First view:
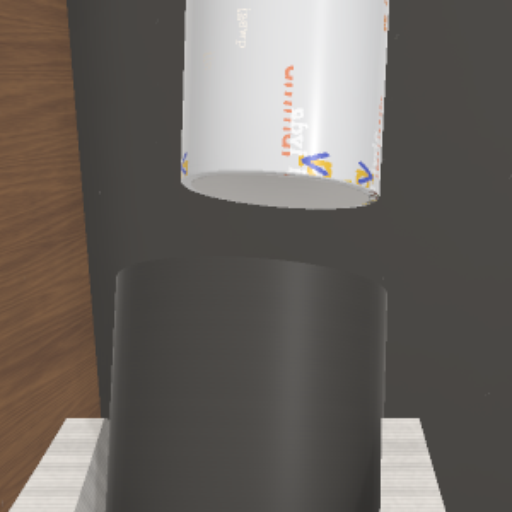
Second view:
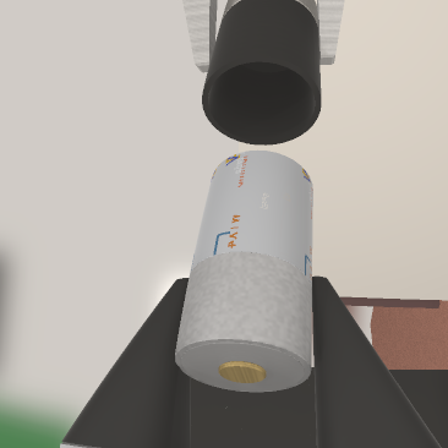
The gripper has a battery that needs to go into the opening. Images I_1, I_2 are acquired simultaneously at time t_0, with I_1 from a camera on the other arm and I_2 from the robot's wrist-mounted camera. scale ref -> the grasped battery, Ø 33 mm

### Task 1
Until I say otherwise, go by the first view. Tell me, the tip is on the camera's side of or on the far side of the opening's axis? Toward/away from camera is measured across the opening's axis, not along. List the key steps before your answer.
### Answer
The first view: tip at [281, 193], opening at [255, 290]
The second view: tip at [261, 189], opening at [261, 104]
Let g be the gap along the axis, d the offset away from the first view's camera, and s the offset to the right in the first view
s ≈ 3.4 mm
In the first view it looks 16.4 mm out along the axis: 0.98 g - 0.2 d = 16.4
In the second view it looks 26.8 mm out along the axis: 0.67 g + 0.7 d + 0.24 s = 26.8
Solving: g = 20.3 mm, d = 17.7 mm
=> far side
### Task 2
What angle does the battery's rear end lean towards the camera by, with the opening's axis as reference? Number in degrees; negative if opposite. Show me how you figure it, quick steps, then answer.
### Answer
Tip at [281, 193]
30 mm back along its center line: [289, 8]
If it were straight, that would be at [287, 20]
The difference has a component of 14.9 px towards the camera
At about 3.24 px/mm, that's 14.9 / 3.24 = 4.6 mm
Its rear end leans asin(4.6 / 30) = 9° that way, so its tip points away from the camera
=> 9
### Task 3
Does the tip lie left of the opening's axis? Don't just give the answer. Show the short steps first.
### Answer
Tip at [281, 193], opening at [255, 290]
Gap along the axis ≈ 20.4 mm
Pushed straight in, it lands at [277, 313]
Its miss has a component of 22.3 px right
Scale that way ≈ 6.49 px/mm
Offset = 22.3 / 6.49 = 3.4 mm
=> no
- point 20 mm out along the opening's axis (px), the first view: [260, 155]
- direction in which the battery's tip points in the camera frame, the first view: [-0.05, 0.99, 0.10]
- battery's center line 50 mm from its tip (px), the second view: [246, 329]
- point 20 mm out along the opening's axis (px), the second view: [257, 150]
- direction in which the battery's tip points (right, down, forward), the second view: [-0.02, -0.78, 0.63]
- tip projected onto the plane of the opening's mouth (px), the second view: [264, 142]
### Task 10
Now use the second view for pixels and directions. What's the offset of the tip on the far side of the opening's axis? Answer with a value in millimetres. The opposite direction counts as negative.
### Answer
17.7
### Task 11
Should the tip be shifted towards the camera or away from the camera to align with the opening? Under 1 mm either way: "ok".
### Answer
towards
